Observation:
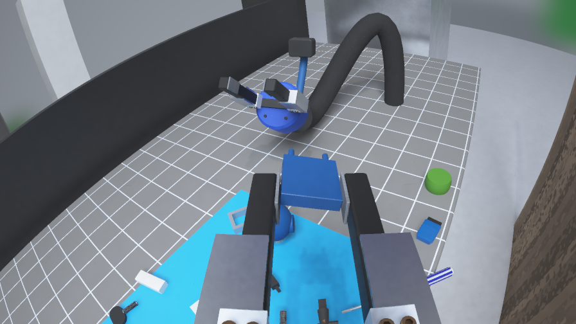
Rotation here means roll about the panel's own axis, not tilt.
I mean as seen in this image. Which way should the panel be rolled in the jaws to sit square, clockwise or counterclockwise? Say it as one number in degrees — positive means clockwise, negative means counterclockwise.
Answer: -8.8
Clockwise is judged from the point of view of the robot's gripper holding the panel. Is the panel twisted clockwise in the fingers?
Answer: yes
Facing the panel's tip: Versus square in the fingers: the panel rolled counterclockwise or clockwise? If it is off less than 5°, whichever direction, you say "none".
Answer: counterclockwise
